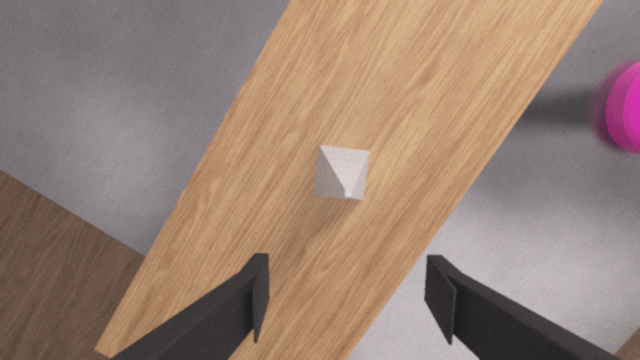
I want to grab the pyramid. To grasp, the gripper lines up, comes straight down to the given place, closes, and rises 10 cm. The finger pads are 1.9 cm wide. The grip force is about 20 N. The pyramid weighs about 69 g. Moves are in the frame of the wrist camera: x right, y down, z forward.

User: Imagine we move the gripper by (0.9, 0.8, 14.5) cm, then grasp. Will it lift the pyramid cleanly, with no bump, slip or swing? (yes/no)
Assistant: no
